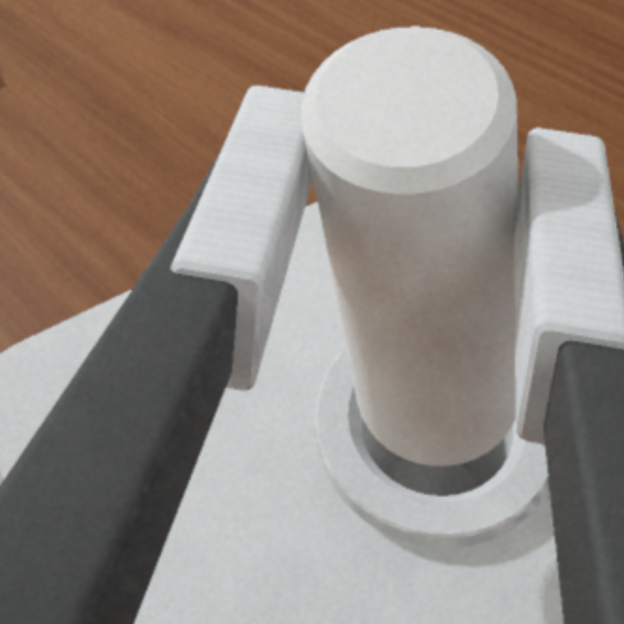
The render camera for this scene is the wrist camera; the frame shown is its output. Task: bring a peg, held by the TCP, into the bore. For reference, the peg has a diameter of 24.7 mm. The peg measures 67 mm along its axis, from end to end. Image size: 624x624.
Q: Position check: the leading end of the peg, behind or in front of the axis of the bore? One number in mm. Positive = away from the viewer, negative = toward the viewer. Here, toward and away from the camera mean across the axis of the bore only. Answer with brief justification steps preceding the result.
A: Tip at [439, 390], bore at [437, 415]
Gap along the axis ≈ 18.0 mm
Pushed straight in, it lands at [434, 457]
Its miss has a component of 41.7 px toward the viewer
Scale that way ≈ 5.74 px/mm
Offset = 41.7 / 5.74 = 7.3 mm
Final answer: -7.3
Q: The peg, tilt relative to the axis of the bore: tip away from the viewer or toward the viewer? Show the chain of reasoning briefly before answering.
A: Tip at [439, 390]
50 mm back along its center line: [416, 186]
If it were straight, that would be at [455, 156]
The difference has a component of 30.7 px toward the viewer
At about 6.02 px/mm, that's 30.7 / 6.02 = 5.1 mm
Its back end leans asin(5.1 / 50) = 6° that way, so its tip points away from the viewer
Final answer: Away
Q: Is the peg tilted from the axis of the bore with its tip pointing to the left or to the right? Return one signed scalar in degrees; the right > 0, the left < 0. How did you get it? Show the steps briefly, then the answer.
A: Tip at [439, 390]
50 mm back along its center line: [416, 186]
If it were straight, that would be at [455, 156]
The difference has a component of 36.7 px to the left
At about 8.11 px/mm, that's 36.7 / 8.11 = 4.5 mm
Its back end leans asin(4.5 / 50) = 5° that way, so its tip points to the right
Final answer: 5
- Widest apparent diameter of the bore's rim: 156 px
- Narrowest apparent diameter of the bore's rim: 138 px
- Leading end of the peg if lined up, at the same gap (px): [441, 348]
